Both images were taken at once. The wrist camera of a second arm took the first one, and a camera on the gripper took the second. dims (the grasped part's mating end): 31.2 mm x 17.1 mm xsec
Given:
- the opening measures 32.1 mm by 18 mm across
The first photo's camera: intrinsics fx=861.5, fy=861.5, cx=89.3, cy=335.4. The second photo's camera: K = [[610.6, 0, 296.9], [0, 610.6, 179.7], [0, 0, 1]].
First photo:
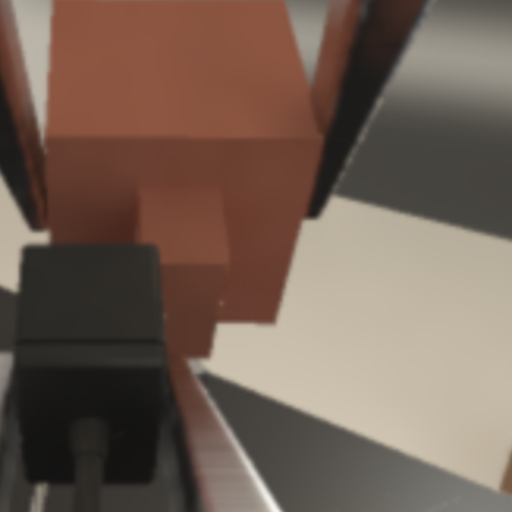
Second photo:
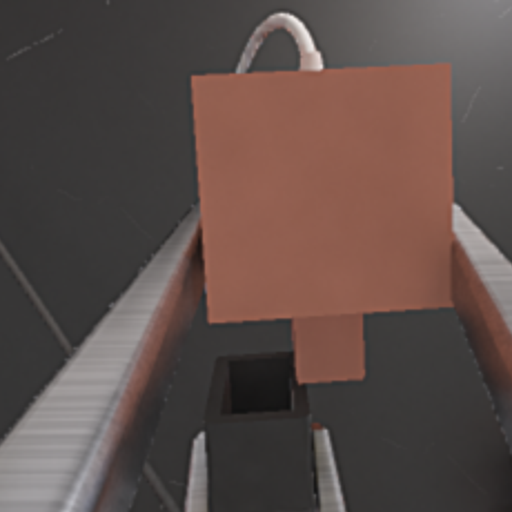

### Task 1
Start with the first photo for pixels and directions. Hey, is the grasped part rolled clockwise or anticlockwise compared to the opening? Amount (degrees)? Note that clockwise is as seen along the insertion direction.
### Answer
0.4 deg anticlockwise
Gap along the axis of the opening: 4 mm
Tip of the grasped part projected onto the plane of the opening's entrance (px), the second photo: (325, 371)
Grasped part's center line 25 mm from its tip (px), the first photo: (172, 232)

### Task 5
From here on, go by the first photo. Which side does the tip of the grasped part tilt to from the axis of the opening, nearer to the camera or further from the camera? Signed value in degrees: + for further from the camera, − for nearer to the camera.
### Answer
0.0

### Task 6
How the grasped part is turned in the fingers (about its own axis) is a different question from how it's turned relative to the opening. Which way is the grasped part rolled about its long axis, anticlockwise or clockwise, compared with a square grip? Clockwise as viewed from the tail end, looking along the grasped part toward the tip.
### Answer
Anticlockwise
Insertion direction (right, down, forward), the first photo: [0.00, 0.76, -0.65]
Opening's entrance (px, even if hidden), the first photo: (89, 315)
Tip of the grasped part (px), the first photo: (179, 314)
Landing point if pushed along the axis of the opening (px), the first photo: (181, 329)
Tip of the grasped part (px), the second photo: (325, 357)
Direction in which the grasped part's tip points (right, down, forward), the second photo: [0.05, 0.99, 0.12]
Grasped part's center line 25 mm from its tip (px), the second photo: (320, 269)
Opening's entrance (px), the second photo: (257, 383)
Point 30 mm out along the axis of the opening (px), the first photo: (89, 215)
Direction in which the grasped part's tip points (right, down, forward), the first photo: [0.00, 0.76, -0.65]

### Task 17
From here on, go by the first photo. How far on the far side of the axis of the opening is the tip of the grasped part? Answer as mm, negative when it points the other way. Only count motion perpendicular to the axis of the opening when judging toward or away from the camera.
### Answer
6

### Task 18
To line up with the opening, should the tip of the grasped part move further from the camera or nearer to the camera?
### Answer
Nearer

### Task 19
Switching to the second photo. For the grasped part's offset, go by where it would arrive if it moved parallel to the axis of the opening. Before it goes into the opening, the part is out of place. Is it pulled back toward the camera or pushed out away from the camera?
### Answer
Pushed out

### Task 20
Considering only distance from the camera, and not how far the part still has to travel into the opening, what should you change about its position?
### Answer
Move it closer to the camera
